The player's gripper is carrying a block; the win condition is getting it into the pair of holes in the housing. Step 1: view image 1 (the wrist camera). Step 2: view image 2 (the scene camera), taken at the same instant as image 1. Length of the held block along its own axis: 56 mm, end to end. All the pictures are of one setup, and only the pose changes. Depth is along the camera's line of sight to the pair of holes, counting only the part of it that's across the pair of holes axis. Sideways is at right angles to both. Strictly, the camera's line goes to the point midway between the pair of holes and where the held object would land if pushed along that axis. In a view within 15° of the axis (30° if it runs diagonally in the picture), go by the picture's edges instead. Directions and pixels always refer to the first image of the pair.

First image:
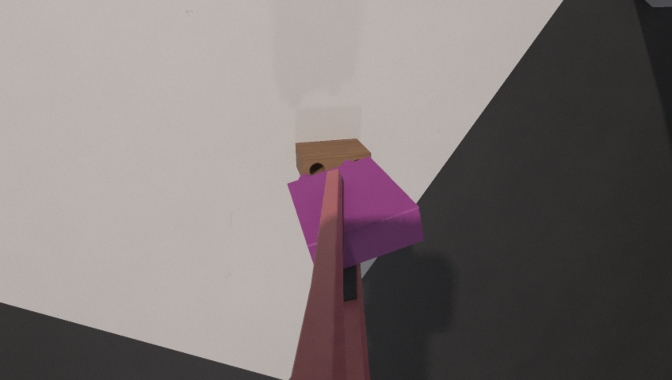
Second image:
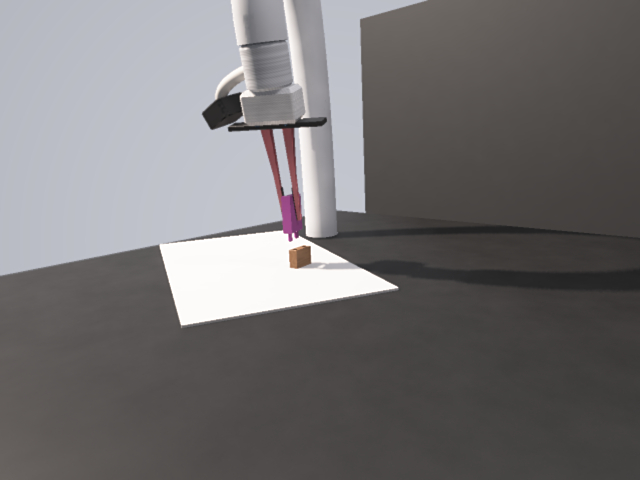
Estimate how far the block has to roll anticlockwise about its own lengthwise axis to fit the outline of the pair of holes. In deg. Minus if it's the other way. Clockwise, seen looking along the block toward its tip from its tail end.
-14
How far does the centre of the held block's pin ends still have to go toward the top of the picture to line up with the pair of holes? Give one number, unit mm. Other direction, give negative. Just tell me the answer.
-3.0
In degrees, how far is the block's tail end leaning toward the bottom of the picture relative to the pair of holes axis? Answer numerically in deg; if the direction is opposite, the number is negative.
0

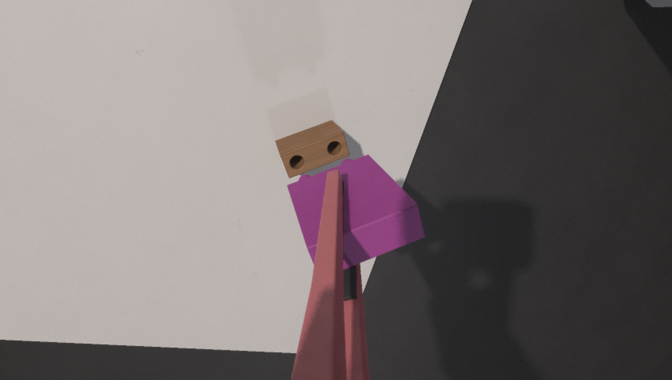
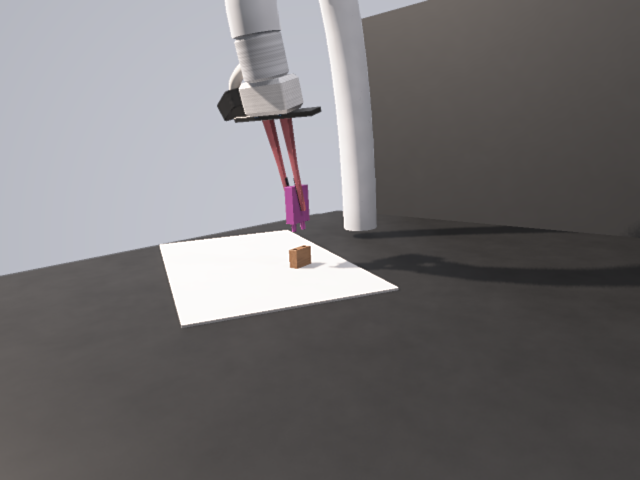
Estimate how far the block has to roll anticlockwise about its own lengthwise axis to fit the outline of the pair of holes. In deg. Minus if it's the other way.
0
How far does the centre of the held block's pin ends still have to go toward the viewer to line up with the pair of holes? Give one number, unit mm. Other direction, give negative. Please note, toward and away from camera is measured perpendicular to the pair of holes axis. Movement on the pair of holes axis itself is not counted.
0.0
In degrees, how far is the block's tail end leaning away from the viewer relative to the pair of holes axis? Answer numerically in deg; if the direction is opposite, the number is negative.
0

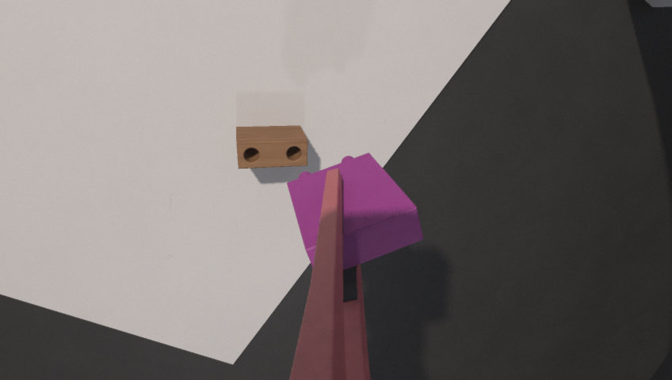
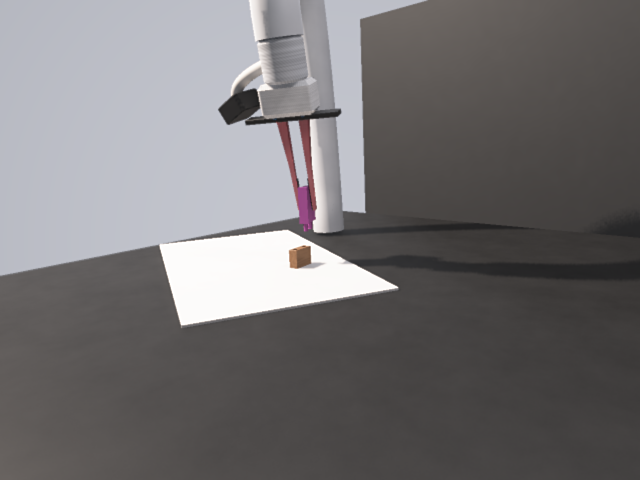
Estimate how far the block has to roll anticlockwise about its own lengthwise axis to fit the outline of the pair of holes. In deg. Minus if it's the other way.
-19
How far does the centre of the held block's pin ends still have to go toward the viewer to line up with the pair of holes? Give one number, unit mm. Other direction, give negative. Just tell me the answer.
6.9
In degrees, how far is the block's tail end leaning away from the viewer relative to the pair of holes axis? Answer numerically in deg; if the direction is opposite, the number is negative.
0

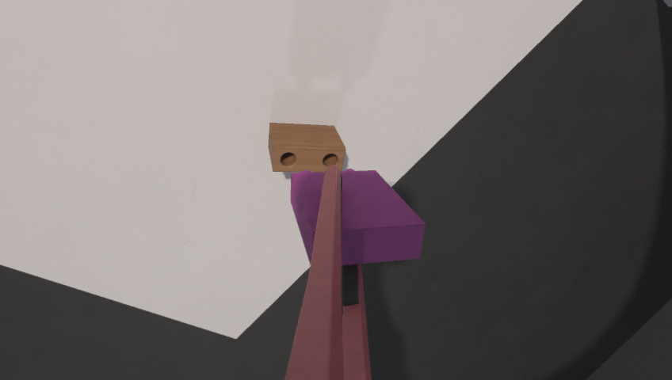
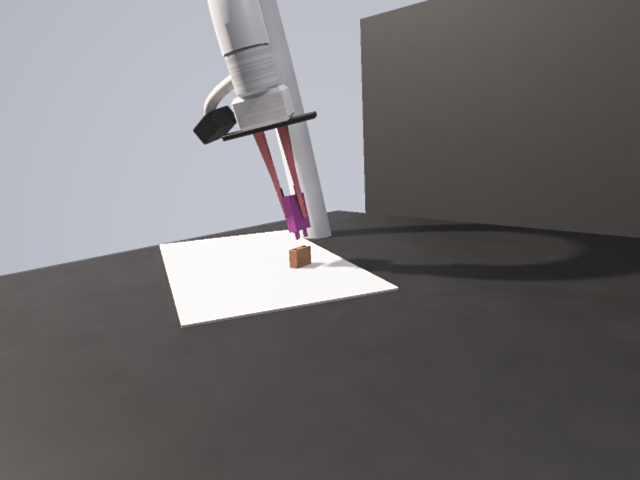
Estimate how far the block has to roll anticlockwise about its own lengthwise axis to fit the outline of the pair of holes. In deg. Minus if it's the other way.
-4
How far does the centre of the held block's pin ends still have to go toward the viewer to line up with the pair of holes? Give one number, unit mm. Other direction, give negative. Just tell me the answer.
2.6
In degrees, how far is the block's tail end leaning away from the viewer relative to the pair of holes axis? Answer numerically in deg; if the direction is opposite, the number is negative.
-10
